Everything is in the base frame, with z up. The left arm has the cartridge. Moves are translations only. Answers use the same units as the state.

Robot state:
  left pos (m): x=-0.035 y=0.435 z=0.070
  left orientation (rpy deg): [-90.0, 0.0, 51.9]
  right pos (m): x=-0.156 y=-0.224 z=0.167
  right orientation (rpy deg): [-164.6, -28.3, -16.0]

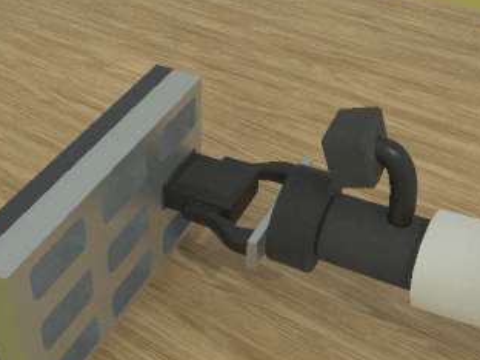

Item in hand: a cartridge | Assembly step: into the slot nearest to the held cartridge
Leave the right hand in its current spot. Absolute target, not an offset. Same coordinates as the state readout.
x=-0.156 y=-0.224 z=0.167
